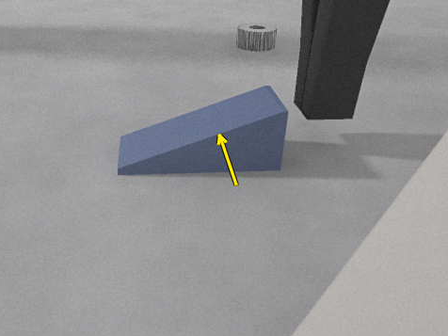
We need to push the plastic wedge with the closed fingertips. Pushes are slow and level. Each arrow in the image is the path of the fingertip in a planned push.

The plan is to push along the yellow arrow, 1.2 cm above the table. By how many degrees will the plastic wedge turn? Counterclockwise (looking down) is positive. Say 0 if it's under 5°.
0
